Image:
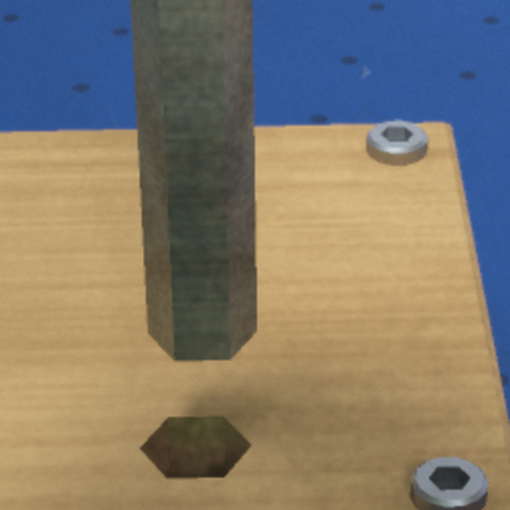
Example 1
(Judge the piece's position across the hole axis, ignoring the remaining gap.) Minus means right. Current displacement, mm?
-0.8 mm
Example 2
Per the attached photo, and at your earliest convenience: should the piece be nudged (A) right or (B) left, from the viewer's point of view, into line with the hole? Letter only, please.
B
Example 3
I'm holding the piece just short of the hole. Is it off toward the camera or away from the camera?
It's off away from the camera.
